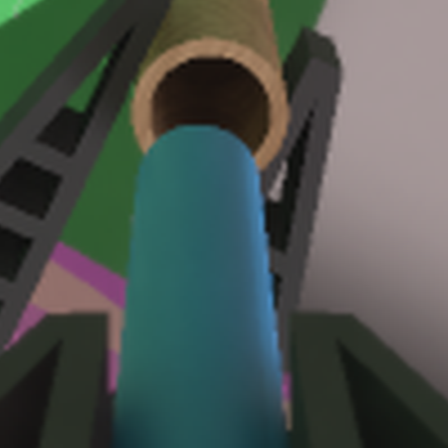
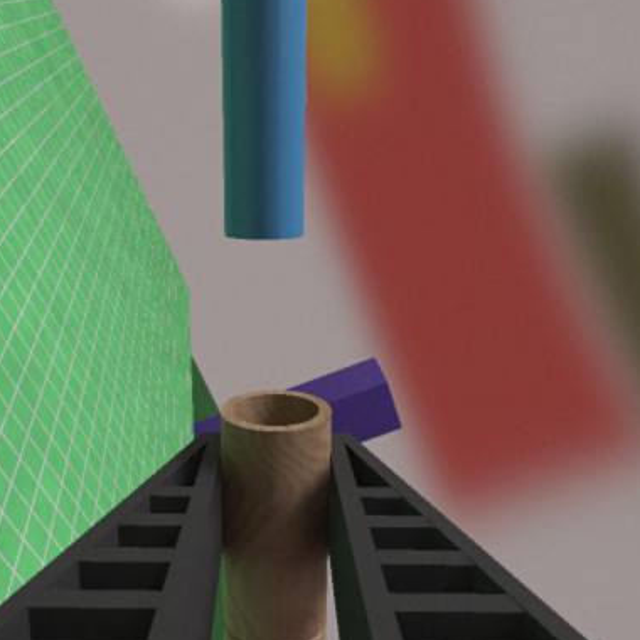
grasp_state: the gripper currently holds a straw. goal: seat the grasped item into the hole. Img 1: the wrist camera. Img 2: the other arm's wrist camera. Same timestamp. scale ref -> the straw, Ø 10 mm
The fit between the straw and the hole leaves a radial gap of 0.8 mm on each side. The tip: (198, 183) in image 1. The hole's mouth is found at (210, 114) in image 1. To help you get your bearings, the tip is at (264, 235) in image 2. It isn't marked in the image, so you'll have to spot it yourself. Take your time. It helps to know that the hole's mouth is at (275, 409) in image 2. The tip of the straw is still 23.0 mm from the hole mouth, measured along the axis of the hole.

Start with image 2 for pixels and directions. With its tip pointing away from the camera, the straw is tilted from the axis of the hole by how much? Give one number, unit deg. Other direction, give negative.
0
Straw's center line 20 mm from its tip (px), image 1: (198, 276)
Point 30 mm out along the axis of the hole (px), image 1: (213, 226)
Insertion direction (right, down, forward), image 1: [0.05, -0.22, 0.97]
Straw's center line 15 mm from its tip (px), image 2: (263, 111)
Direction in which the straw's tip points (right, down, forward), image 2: [0.00, 0.98, 0.22]
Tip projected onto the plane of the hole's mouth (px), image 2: (264, 407)
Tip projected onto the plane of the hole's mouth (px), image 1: (197, 103)
